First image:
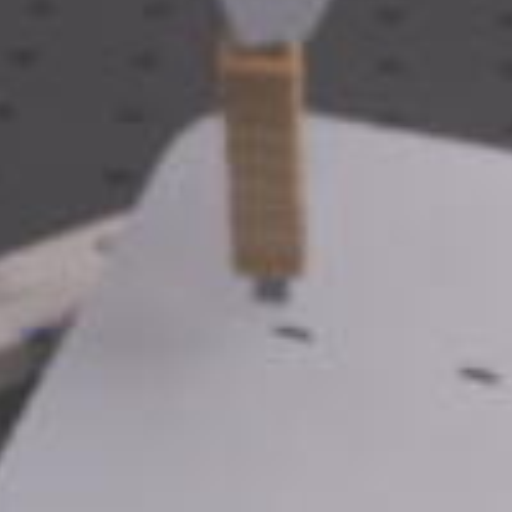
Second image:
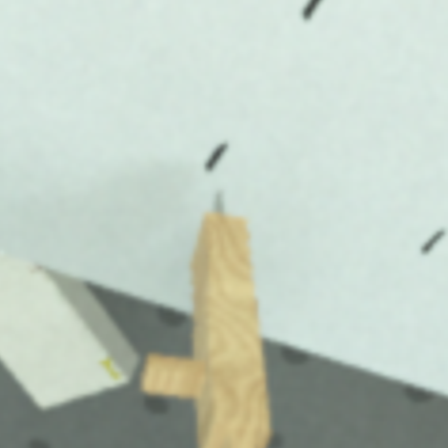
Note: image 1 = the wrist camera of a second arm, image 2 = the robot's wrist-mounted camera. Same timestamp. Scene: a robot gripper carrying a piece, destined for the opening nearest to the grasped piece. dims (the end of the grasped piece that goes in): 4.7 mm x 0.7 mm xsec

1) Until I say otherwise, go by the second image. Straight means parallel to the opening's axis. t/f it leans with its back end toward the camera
true
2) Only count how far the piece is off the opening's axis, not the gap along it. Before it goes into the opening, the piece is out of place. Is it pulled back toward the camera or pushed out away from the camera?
Pushed out
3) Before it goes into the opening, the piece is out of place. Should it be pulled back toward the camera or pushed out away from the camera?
Pulled back
